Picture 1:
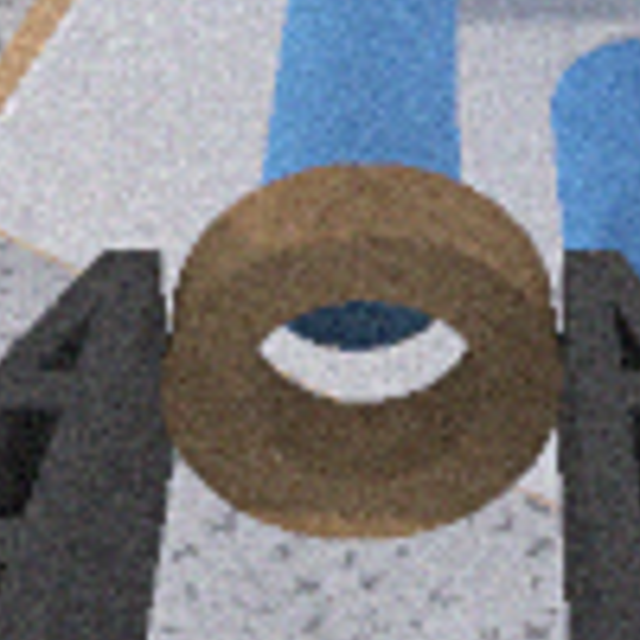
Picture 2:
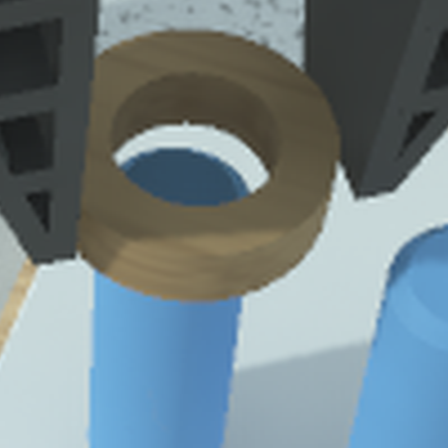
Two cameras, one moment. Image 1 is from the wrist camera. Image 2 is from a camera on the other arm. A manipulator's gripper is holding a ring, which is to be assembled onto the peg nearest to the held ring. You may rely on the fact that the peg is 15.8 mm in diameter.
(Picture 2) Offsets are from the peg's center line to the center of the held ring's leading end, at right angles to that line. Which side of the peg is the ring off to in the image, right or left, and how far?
Right, 1 mm
